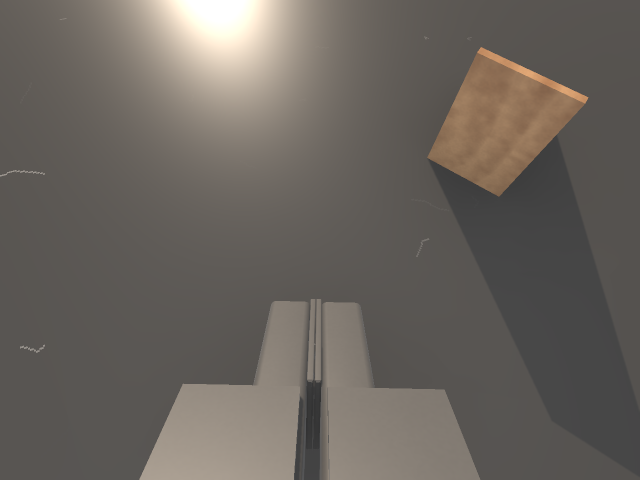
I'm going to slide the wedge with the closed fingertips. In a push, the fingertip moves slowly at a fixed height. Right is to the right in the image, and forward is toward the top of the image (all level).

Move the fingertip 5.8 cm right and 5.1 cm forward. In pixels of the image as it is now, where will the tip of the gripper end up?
(510, 155)

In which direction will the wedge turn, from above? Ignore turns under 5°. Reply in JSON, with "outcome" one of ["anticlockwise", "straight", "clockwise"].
{"outcome": "anticlockwise"}
